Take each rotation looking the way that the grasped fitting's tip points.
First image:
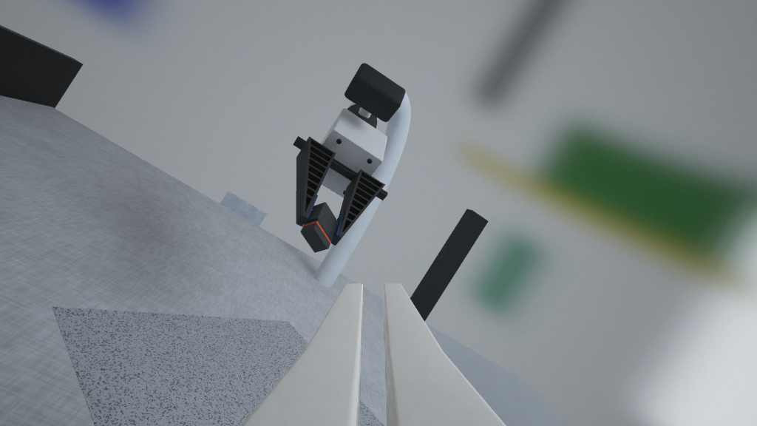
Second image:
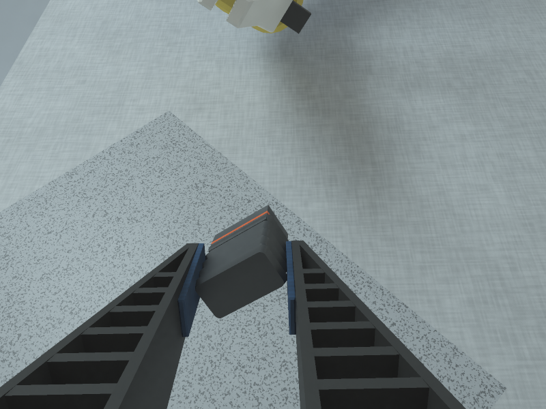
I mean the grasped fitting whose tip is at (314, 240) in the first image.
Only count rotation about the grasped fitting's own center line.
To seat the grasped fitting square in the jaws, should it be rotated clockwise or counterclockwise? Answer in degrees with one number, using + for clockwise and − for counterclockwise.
30
